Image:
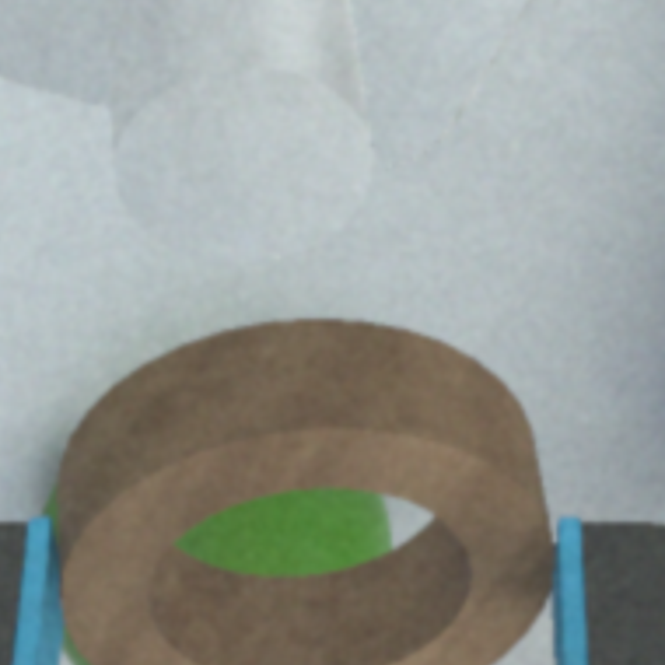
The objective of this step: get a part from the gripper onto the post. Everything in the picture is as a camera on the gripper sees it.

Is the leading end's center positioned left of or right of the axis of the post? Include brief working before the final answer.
Leading end at [298, 481], post at [244, 169]
Gap along the axis ≈ 21.7 mm
Pushed straight on, it lands at [264, 176]
Its miss has a component of 18.9 px right
Scale that way ≈ 18.2 px/mm
Offset = 18.9 / 18.2 = 1.0 mm
So: Right
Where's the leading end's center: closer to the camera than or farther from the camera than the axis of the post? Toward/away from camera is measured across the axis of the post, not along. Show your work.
Leading end at [298, 481], post at [244, 169]
Gap along the axis ≈ 21.7 mm
Pushed straight on, it lands at [264, 176]
Its miss has a component of 9.1 px farther from the camera
Scale that way ≈ 13.61 px/mm
Offset = 9.1 / 13.61 = 0.7 mm
So: Farther
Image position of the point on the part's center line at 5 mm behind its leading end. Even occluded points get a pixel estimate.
[307, 560]
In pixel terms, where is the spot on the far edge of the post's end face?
[255, 261]
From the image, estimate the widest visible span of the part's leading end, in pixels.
479 px
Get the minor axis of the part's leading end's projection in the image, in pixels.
304 px
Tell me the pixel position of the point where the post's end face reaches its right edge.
[373, 157]
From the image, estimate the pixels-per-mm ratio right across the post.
18.2
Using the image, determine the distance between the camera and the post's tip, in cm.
12.8 cm
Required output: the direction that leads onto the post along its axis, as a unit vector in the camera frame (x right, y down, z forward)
[-0.11, -0.82, 0.56]
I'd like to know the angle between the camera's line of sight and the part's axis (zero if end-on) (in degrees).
51 degrees
